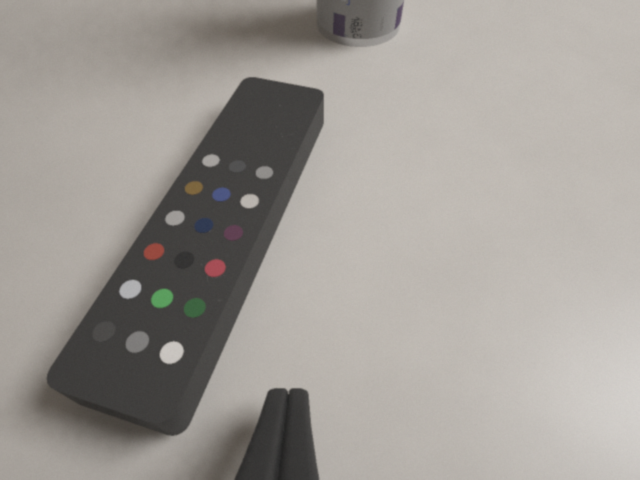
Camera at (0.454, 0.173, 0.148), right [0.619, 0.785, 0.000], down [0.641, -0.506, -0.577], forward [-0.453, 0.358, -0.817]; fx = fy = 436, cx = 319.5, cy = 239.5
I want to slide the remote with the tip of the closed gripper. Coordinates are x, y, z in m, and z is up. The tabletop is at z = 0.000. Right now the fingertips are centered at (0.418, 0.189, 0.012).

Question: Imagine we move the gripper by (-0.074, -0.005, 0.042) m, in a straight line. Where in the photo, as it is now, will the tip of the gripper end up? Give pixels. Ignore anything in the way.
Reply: (119, 166)

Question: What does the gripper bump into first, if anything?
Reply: Nothing

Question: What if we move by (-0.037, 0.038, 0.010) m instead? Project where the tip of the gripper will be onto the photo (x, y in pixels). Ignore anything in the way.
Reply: (313, 235)

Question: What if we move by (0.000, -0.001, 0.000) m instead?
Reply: (286, 396)

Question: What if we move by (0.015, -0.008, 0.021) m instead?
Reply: (293, 438)

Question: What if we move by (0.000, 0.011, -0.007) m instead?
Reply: (316, 379)
